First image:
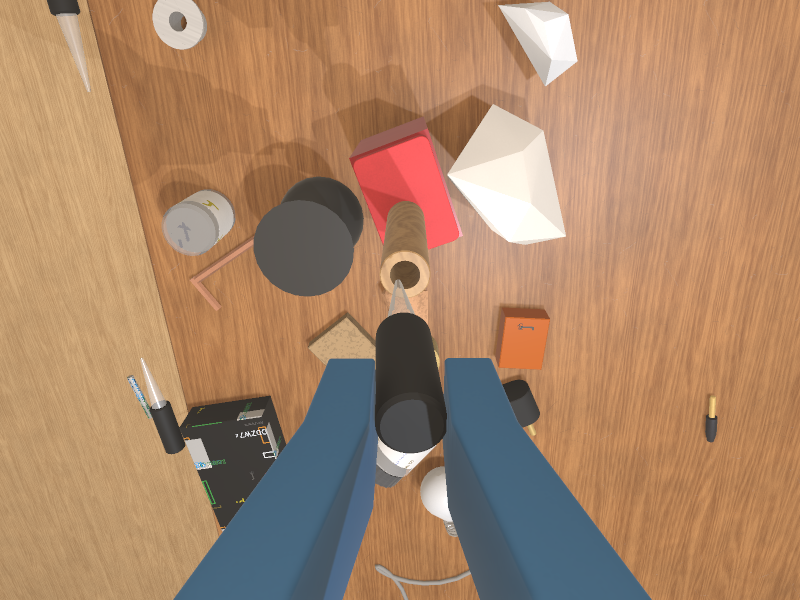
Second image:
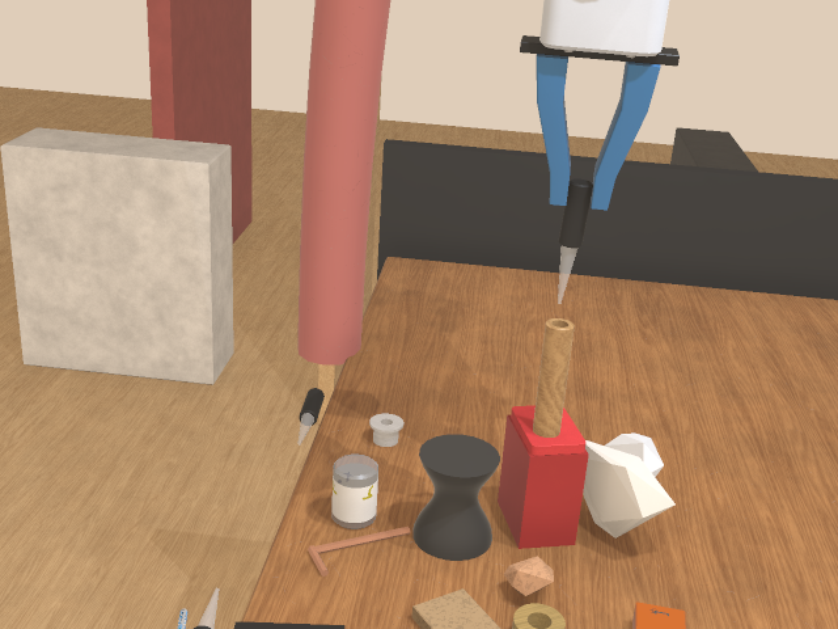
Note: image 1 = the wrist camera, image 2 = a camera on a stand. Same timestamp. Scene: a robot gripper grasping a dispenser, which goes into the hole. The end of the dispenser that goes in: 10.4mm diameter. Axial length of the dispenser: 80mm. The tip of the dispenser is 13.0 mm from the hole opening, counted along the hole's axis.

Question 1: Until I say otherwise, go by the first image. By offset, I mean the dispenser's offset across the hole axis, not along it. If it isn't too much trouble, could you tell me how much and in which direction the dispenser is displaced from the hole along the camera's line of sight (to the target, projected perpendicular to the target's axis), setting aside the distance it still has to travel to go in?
2.2 mm toward the camera
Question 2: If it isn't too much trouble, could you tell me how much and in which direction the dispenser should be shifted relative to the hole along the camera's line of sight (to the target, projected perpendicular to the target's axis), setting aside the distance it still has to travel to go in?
2.2 mm away from the camera
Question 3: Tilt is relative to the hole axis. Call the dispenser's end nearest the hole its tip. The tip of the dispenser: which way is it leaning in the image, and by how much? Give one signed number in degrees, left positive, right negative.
2.9°
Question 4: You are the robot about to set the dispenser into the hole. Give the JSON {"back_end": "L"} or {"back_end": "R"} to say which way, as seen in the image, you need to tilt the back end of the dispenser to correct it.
{"back_end": "L"}
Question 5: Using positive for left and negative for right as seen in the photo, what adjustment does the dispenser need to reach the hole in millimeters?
-2.3 mm
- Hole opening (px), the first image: [405, 275]
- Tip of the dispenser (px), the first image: [398, 282]
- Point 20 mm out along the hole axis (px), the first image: [404, 296]
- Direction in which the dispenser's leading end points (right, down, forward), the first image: [-0.03, -0.39, 0.92]
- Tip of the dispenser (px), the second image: [559, 303]
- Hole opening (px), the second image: [560, 323]
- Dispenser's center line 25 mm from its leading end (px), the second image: [565, 266]
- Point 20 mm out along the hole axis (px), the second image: [563, 294]
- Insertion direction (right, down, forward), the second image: [-0.06, 0.91, 0.40]
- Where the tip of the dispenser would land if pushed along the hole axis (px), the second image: [556, 322]
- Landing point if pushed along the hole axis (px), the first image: [398, 269]
